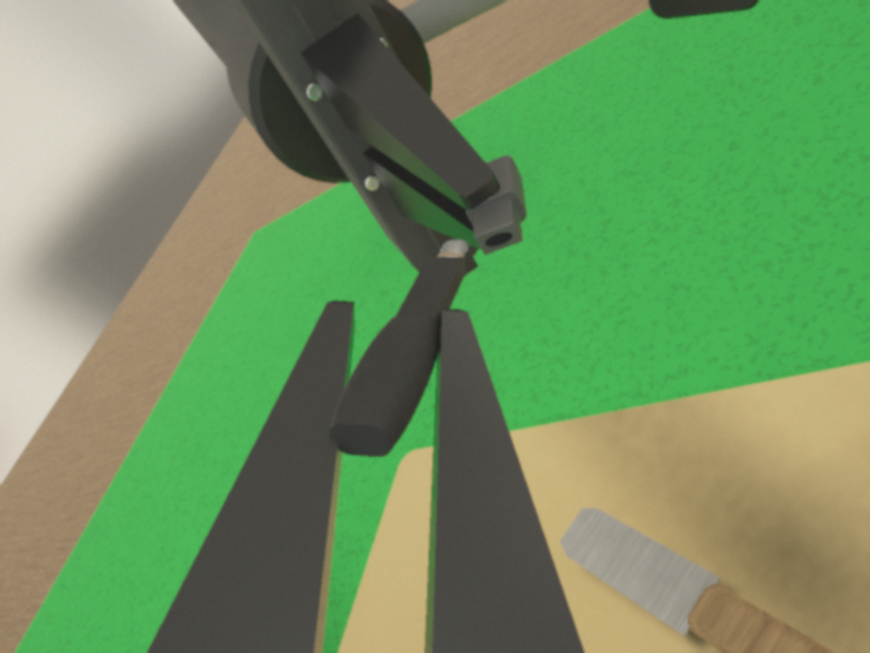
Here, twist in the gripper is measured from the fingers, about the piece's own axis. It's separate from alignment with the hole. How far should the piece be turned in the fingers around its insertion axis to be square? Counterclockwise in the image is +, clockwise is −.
-14.2°
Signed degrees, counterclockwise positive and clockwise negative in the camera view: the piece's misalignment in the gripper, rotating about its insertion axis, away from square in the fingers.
14.2°
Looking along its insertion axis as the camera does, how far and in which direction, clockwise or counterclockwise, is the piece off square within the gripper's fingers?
It's 14.2° counterclockwise off square in the fingers.
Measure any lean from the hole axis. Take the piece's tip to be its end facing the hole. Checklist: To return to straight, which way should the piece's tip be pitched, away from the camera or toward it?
The tip should be pitched 8.8° toward the camera.
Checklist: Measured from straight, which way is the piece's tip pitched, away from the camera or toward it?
The tip is pitched 8.8° away from the camera.
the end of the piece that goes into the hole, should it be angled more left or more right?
left
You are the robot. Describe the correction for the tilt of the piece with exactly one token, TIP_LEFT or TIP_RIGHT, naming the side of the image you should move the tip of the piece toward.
TIP_LEFT
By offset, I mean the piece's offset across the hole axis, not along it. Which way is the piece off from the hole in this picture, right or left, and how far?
Left, 8.7 mm
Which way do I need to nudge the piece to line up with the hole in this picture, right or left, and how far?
Right, 8.7 mm
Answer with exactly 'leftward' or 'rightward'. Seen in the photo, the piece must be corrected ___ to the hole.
rightward
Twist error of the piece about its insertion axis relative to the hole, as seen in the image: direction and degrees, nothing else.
clockwise 15.9°
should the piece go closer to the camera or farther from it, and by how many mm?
farther from the camera, 2.9 mm
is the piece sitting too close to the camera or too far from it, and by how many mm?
too close to the camera, 2.9 mm
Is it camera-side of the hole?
Yes.
